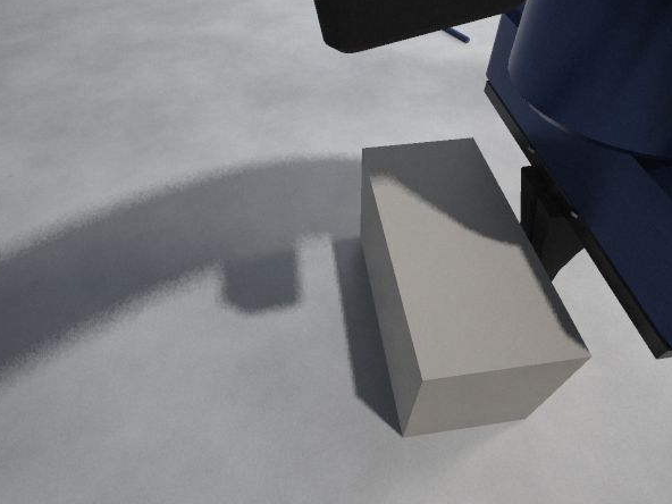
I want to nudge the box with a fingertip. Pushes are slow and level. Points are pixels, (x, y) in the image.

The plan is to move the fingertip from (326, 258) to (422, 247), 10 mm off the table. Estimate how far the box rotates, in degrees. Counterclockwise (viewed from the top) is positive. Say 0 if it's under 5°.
-35
